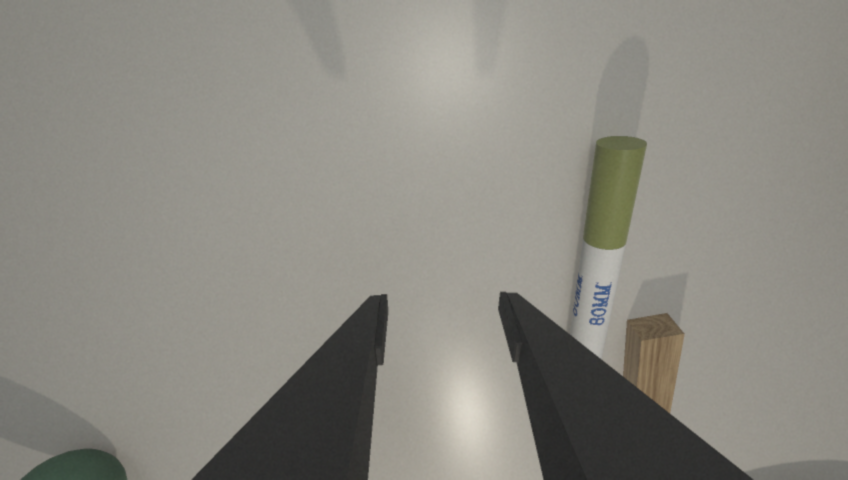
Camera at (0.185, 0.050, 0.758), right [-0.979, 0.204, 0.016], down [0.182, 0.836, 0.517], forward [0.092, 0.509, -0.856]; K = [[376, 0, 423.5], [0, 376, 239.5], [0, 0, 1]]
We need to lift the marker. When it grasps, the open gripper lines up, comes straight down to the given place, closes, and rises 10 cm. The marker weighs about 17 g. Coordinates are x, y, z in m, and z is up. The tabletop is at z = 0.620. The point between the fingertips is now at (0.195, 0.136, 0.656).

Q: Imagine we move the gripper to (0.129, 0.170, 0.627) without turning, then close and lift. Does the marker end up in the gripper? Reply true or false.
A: true
